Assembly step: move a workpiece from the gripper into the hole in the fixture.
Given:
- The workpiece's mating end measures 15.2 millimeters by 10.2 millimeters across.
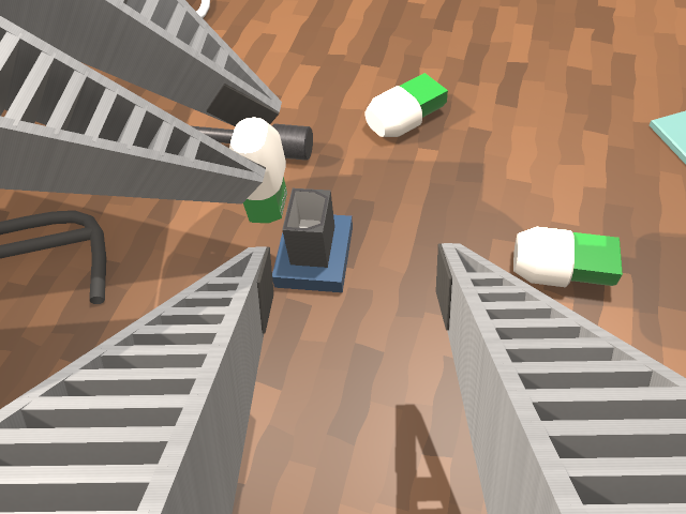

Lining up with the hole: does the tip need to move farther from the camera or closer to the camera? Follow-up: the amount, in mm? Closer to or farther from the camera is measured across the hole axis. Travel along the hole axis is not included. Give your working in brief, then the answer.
Tip at (269, 204), hole at (306, 209)
Gap along the axis ≈ 2.0 mm
Pushed straight in, it lands at (270, 208)
Its miss has a component of 8.0 px farther from the camera
Scale that way ≈ 2.28 px/mm
Offset = 8.0 / 2.28 = 3.5 mm
Answer: 3.5 mm closer
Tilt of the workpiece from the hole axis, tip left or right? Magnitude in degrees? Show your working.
Tip at (269, 204)
30 mm back along its center line: (251, 142)
If it were straight, that would be at (252, 137)
The difference has a component of 2.2 px left
At about 3.49 px/mm, that's 2.2 / 3.49 = 0.6 mm
Its tail end leans asin(0.6 / 30) = 1° that way, so its tip points right
Answer: 1° right
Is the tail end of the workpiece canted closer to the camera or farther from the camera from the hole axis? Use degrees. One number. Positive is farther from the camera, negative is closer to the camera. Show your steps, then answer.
Tip at (269, 204)
30 mm back along its center line: (251, 142)
If it were straight, that would be at (252, 137)
The difference has a component of 4.4 px closer to the camera
At about 2.36 px/mm, that's 4.4 / 2.36 = 1.9 mm
Its tail end leans asin(1.9 / 30) = 4° that way, so its tip points farther from the camera
Answer: -4
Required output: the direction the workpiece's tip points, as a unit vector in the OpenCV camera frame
[0.07, 0.54, 0.84]
